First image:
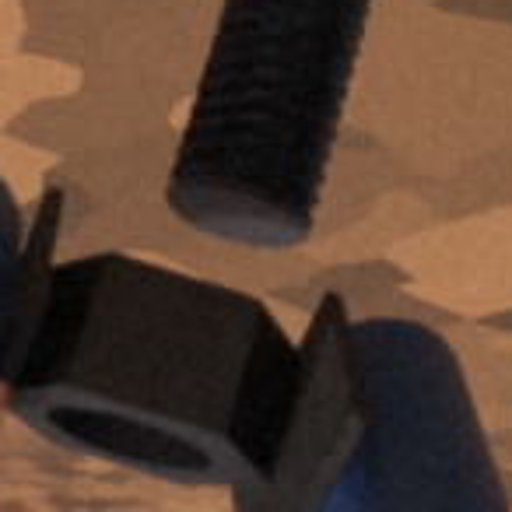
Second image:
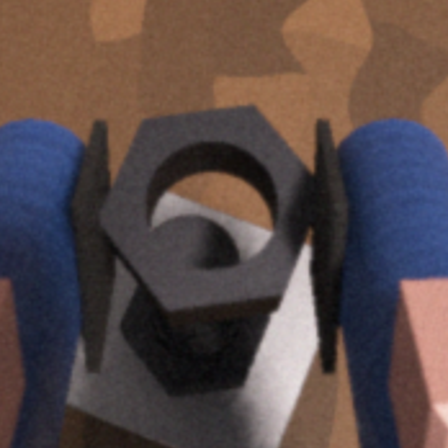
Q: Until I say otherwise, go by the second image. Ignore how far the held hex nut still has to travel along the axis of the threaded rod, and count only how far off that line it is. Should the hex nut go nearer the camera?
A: Yes
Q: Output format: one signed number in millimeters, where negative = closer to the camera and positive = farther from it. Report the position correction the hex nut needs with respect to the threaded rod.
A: -1
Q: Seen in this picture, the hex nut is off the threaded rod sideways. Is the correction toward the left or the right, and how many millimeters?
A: Toward the left, 3 mm
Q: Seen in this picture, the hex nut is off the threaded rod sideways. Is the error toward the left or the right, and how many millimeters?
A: Toward the right, 3 mm
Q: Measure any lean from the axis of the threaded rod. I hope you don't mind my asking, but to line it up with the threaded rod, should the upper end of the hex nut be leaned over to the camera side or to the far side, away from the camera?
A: Far side
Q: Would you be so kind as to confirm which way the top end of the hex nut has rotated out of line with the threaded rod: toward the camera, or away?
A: Toward
